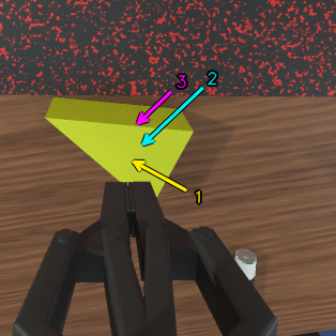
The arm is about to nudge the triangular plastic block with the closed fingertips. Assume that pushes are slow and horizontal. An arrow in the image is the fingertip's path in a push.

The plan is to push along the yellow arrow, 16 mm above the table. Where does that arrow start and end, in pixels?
From (185, 189) to (134, 162)

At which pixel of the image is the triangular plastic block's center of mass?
(128, 139)

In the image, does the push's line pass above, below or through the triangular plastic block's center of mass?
Below it

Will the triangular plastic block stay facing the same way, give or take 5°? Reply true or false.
false
